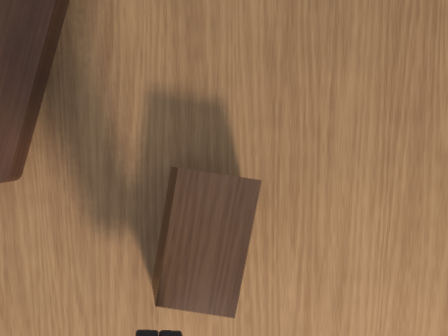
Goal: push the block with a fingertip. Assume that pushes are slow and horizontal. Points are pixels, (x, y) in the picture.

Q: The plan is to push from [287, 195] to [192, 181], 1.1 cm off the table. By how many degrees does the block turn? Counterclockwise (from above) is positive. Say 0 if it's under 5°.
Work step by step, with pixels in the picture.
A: In the picture, it goes mostly left.
The center of mass is at [200, 237].
The push's line passes above the center of mass.
Pushing left, above the center of mass, turns it counterclockwise.
Answer: 47
